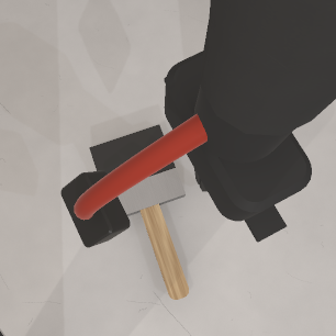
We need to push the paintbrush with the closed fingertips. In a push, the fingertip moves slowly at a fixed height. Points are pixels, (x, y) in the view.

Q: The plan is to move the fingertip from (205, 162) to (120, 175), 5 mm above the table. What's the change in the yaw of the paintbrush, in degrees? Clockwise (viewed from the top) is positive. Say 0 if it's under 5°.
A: -34
